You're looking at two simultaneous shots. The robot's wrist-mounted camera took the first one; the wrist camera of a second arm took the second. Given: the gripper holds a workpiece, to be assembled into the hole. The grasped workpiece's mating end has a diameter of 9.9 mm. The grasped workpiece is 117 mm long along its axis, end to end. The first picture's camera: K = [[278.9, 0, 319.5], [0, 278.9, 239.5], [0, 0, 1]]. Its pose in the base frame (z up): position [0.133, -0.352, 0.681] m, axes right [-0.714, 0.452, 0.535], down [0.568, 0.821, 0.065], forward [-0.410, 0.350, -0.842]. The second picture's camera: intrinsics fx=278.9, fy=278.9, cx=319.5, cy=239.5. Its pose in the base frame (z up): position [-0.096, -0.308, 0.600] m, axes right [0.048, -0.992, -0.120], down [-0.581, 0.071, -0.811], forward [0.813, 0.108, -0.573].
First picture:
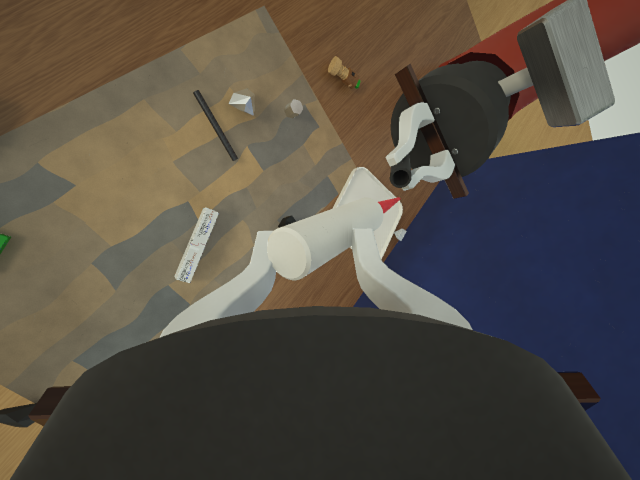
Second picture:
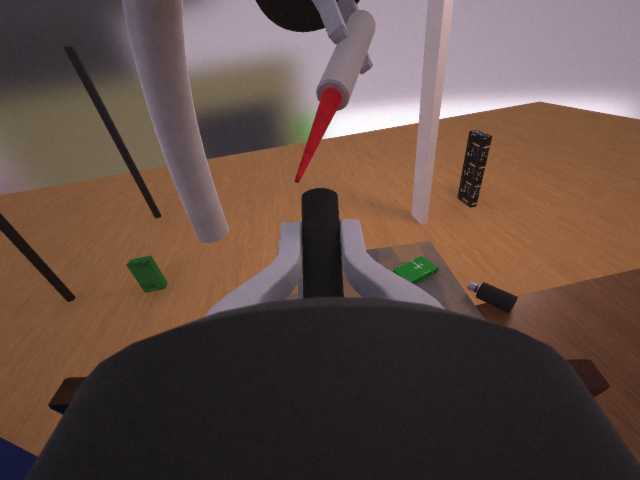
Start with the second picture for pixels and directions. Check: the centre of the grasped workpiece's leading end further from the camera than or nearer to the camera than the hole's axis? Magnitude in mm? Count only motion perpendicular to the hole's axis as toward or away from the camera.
5.9 mm further
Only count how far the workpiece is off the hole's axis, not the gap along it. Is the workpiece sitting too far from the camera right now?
Yes
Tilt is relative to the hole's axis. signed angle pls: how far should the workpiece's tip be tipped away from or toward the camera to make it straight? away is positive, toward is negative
+8°
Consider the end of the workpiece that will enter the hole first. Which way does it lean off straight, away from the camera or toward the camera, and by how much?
Toward the camera, 8°
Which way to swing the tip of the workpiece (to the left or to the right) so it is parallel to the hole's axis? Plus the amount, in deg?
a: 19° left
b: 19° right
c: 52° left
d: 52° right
b
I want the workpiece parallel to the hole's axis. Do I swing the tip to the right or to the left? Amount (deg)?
19° right
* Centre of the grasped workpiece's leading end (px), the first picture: (398, 198)
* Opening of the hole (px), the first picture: (400, 177)
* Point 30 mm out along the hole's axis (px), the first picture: (400, 194)
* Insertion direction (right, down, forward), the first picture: [0.24, -0.49, 0.84]
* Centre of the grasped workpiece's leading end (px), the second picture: (296, 181)
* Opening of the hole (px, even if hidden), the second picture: (319, 196)
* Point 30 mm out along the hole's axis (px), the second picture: (317, 129)
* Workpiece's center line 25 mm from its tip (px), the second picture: (315, 137)
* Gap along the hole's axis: 9.7 mm
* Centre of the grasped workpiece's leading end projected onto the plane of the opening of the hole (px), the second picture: (297, 203)
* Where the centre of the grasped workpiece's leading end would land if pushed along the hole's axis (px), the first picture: (399, 193)
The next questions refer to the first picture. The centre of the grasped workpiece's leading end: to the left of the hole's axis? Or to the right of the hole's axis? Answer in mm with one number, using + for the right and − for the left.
-0.8
